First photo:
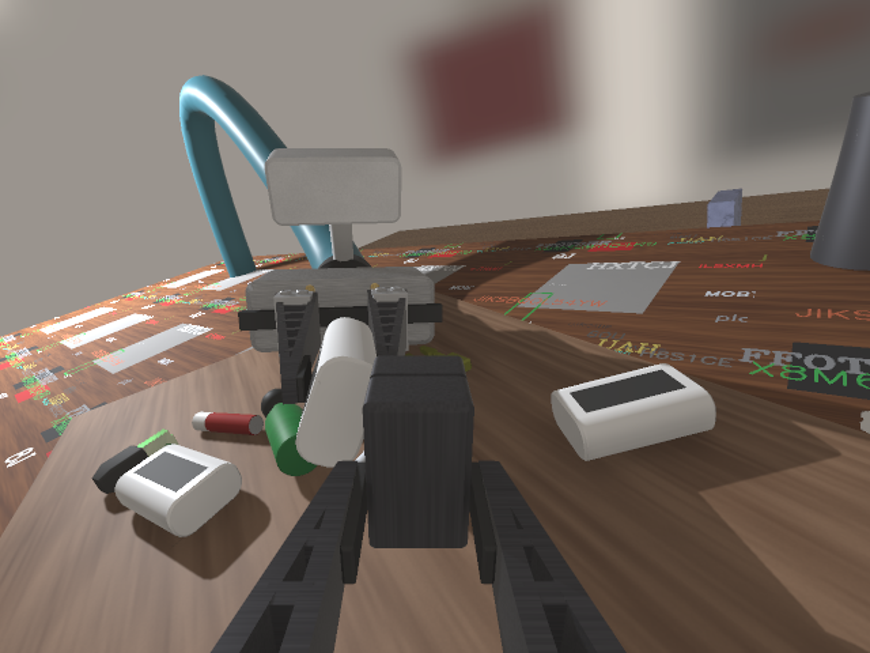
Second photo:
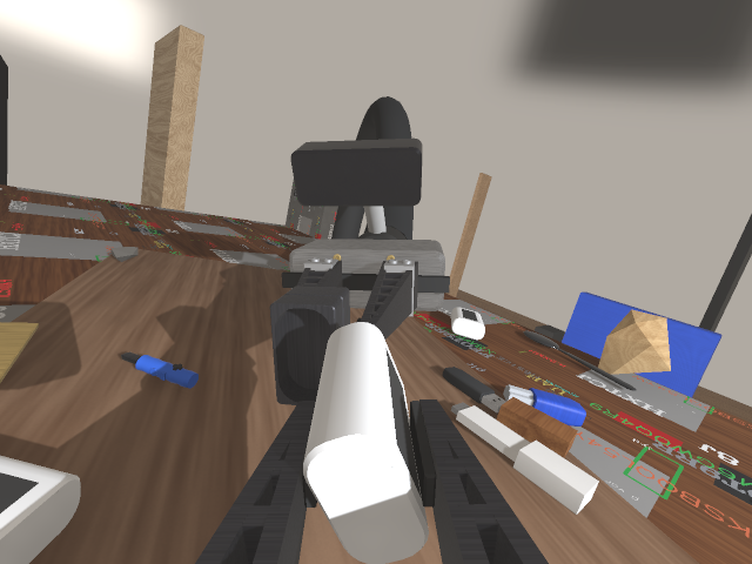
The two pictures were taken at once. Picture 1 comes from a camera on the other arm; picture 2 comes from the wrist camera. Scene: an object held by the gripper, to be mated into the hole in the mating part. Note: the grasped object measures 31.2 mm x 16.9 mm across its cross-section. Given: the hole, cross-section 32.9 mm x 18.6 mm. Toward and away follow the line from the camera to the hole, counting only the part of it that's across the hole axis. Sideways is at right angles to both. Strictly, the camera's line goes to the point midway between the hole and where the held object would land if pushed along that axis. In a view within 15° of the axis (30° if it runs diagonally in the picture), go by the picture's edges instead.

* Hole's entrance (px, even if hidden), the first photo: (418, 420)
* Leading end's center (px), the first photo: (338, 415)
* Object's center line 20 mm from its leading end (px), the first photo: (340, 386)
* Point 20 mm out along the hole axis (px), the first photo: (418, 383)
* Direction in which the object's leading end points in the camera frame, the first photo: [0.15, 0.24, -0.96]
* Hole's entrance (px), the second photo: (304, 357)
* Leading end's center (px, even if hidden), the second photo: (366, 367)
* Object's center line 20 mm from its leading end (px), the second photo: (367, 411)
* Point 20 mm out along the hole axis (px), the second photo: (280, 390)
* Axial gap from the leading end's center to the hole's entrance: 3.1 mm
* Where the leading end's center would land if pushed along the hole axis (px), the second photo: (368, 363)
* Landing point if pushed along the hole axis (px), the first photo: (336, 421)

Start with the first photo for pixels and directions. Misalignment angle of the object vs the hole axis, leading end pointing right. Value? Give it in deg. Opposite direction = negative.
8

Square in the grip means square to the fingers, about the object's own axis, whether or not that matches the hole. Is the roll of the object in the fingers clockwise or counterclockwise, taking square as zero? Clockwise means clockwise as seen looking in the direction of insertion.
Counterclockwise

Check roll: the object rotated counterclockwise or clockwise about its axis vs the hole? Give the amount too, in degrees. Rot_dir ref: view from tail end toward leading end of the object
20° counterclockwise

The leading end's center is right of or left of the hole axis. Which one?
Left

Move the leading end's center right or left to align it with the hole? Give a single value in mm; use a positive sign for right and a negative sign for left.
20.2

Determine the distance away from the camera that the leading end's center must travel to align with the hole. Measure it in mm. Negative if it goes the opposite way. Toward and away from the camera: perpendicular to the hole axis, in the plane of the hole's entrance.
-4.1

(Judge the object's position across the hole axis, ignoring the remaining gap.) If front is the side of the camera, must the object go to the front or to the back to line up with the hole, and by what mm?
To the front, 4.1 mm.

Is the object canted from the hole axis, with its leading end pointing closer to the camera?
Yes

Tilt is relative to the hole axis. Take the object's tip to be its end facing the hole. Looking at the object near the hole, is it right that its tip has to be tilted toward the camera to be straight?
No
